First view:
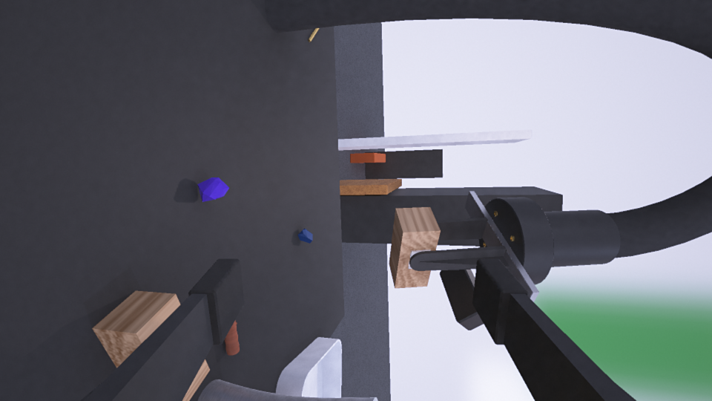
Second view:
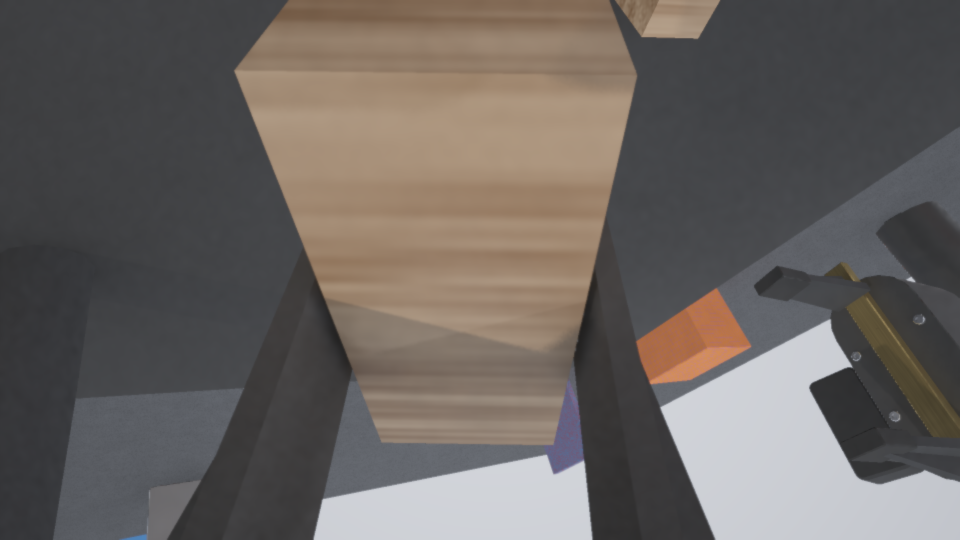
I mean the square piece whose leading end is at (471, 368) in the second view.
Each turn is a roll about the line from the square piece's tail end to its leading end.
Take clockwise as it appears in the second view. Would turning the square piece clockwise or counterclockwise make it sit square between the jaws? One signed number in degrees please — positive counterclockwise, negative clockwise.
0
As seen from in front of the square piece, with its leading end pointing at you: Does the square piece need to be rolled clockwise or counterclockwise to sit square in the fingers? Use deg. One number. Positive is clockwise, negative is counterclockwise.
0
